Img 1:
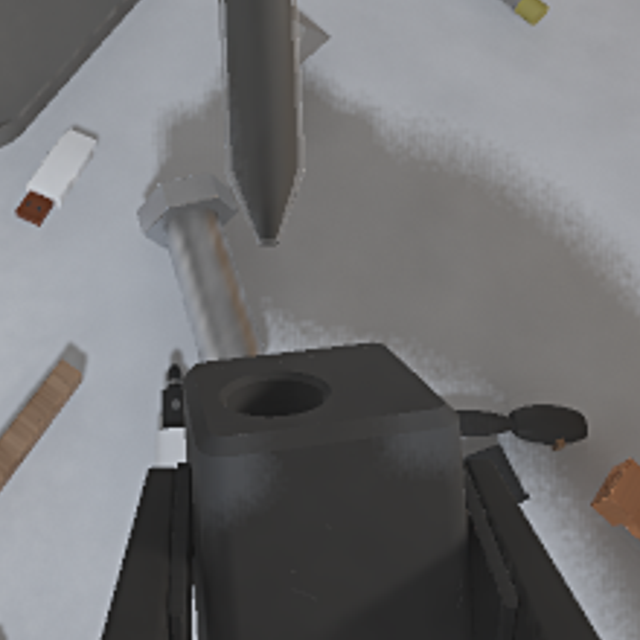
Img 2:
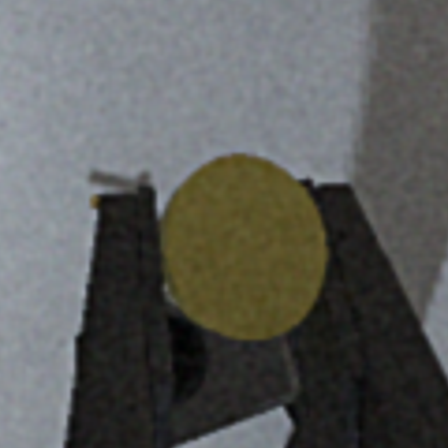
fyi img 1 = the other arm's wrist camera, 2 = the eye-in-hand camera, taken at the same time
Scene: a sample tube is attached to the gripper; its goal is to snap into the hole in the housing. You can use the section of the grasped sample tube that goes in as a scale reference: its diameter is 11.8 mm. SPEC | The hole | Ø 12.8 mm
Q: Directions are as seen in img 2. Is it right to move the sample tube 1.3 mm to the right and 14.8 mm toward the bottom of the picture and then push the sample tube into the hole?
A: Yes. It's already straight, so go ahead.
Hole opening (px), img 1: [275, 392]
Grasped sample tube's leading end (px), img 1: [268, 244]
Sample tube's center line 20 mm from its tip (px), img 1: [262, 110]
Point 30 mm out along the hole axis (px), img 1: [259, 158]
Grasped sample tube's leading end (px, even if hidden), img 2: [167, 260]
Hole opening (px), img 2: [172, 359]
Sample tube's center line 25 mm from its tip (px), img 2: [179, 257]
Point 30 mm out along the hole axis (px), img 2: [183, 373]
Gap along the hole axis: 15.8 mm
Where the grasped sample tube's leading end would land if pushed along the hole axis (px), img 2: [163, 261]
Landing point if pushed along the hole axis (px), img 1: [275, 351]
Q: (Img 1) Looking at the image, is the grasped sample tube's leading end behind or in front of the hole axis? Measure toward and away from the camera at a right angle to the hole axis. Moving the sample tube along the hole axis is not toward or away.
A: Behind
